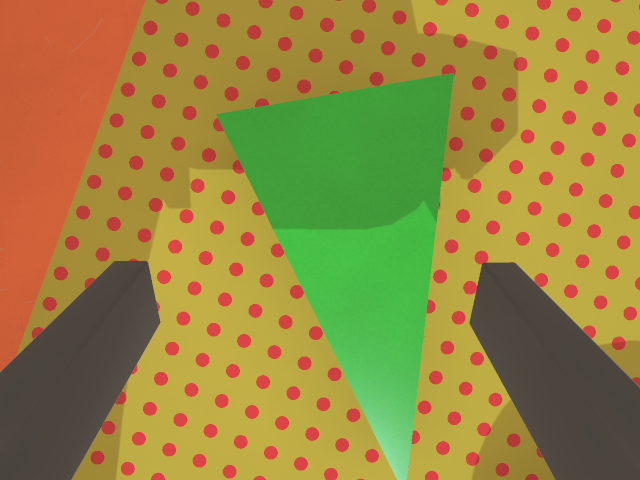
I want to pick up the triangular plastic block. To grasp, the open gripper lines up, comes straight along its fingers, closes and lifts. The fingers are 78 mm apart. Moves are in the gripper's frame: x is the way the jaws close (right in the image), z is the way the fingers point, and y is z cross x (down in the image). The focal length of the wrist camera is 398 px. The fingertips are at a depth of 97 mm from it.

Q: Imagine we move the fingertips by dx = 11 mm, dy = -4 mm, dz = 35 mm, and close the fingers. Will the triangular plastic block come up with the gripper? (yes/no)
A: yes

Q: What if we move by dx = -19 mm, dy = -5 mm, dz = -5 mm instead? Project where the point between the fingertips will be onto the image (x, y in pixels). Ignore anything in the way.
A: (230, 287)

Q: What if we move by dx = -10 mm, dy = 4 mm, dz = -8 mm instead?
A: (272, 328)
